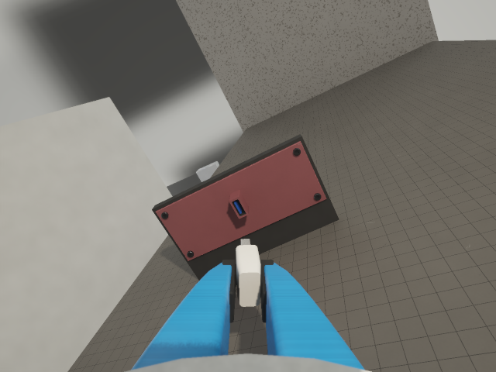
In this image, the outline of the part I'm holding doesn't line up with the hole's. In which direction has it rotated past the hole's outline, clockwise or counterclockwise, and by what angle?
Clockwise, 27°.

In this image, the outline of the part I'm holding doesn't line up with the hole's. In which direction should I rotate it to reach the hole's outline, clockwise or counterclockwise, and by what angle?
Counterclockwise, 27°.

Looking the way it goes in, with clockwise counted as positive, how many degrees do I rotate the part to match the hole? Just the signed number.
-27

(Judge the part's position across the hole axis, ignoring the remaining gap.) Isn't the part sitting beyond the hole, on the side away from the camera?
No

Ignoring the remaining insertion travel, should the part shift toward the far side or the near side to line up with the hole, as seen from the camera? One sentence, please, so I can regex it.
It should shift toward the far side.

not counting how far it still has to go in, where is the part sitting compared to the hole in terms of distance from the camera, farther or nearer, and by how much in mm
nearer, 7.2 mm

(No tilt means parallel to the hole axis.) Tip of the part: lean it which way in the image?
Right

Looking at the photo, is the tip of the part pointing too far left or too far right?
It's pointing too far left.

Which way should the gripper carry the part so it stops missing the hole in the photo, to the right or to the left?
It should carry it to the left.

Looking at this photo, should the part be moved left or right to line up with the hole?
It should be moved left.

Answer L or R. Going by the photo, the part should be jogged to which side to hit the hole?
L
